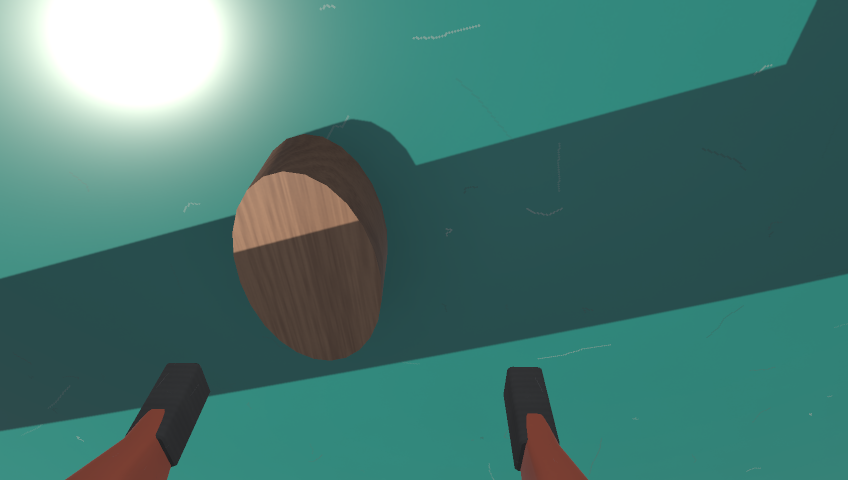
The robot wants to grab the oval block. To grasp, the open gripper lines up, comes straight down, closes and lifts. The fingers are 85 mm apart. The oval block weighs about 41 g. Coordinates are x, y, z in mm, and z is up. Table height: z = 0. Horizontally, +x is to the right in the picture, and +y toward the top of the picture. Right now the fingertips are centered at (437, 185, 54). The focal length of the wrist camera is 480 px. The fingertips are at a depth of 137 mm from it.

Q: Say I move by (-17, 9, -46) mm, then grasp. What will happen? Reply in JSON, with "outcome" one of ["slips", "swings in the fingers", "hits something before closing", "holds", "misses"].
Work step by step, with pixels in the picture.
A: Open fingertips: (201, 255) and (441, 257)
Their height above the table: 7 mm
Way in: clear.
The fingers overlap it by 19 mm from their tips.
Width at the pads: 43 mm
Once gripped, the pads press on it head-on.
Weight: about 41 g
Center of mass: (318, 254), 6 mm horizontally from the middle of where it's gripped
The pads can hold that.
Answer: {"outcome": "holds"}
